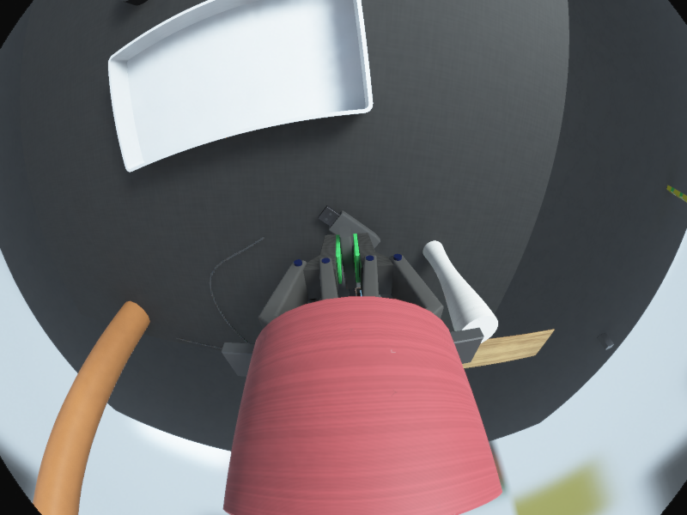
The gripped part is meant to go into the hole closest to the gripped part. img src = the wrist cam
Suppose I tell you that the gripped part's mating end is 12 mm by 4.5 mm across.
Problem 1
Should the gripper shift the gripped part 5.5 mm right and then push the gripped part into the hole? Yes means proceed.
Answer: Yes. It's already straight, so go ahead.
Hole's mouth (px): (360, 293)
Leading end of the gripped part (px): (352, 293)
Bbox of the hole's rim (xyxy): [356, 287, 364, 299]
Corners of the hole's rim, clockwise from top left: (356, 288), (362, 287), (364, 298), (357, 299)
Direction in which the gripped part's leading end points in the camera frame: [0.10, 0.85, 0.52]
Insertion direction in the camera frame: [0.10, 0.85, 0.52]
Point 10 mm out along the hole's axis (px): (359, 282)
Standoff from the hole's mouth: 0.2 mm
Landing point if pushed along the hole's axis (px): (352, 294)
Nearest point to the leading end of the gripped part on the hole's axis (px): (360, 293)
